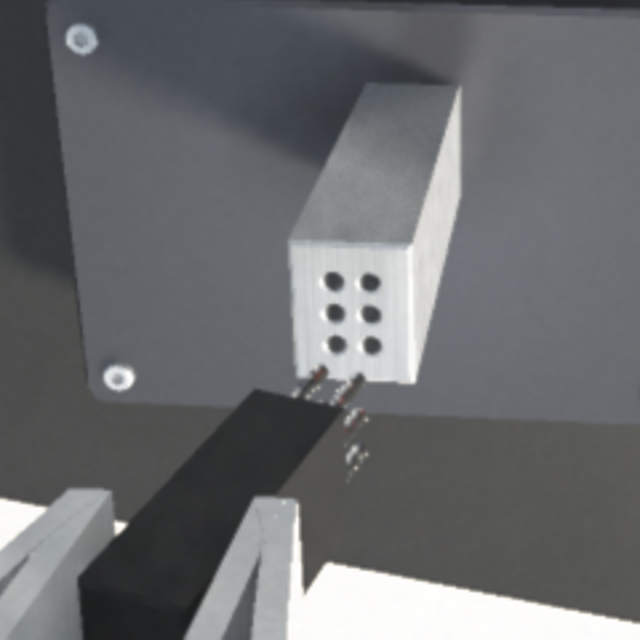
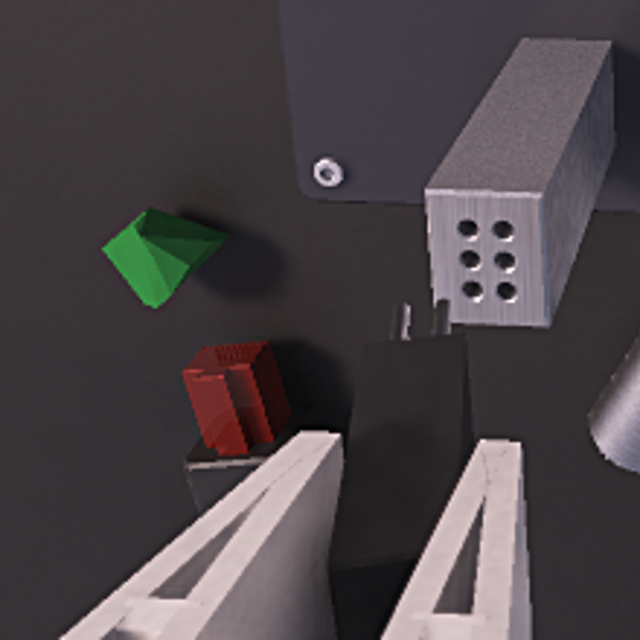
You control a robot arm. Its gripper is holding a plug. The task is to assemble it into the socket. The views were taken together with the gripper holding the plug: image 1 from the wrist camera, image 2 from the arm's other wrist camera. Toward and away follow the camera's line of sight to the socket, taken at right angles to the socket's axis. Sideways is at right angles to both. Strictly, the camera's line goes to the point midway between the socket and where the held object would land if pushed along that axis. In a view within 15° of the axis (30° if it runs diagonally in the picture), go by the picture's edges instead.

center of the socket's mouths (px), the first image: (351, 314)
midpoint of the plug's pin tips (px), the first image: (341, 410)
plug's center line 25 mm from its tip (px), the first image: (170, 625)
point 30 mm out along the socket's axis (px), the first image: (269, 546)
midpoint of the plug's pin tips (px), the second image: (425, 340)
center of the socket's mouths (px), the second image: (487, 261)
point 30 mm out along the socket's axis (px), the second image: (379, 483)
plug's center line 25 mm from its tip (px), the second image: (404, 575)
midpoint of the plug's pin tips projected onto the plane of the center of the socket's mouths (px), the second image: (469, 255)
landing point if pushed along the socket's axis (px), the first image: (370, 321)

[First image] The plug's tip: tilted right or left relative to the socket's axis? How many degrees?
right, 14.7°

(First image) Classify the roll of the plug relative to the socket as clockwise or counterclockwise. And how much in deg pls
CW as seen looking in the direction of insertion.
0.0°
